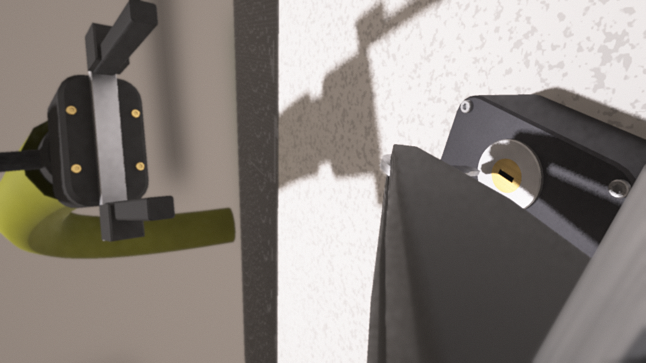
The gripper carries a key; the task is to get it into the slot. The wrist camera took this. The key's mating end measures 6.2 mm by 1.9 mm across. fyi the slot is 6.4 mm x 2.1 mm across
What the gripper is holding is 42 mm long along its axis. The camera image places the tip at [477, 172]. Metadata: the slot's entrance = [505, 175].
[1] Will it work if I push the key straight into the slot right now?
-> No. Tilt the key's rear end 6° down in the image and 6° away from the camera, pivoting on its tip. Twist it 3° clockwise, as seen from its rear end. Shift the key 2.7 mm down in the image and 9.6 mm toward the camera. Then push it straight in.
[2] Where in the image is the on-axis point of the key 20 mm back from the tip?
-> [439, 171]
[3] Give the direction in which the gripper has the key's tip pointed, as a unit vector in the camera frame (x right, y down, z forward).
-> [0.86, 0.00, 0.51]
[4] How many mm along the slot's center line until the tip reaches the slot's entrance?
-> 2.7 mm
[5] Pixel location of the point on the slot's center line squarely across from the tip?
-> [500, 176]
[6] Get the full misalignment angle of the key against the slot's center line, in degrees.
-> 9
